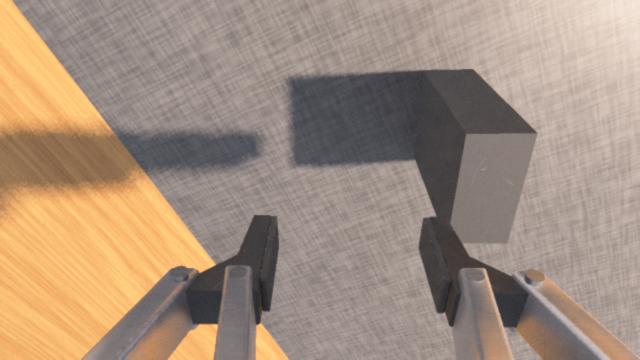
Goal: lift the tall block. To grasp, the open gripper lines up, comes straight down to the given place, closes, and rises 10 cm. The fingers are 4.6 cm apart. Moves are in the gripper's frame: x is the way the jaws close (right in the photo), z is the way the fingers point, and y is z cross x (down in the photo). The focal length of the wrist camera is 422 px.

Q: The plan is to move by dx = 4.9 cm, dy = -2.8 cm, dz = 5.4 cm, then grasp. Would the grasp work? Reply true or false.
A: true

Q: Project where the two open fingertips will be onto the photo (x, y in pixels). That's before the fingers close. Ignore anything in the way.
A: (410, 91) and (526, 92)

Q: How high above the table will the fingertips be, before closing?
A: 2.0 cm
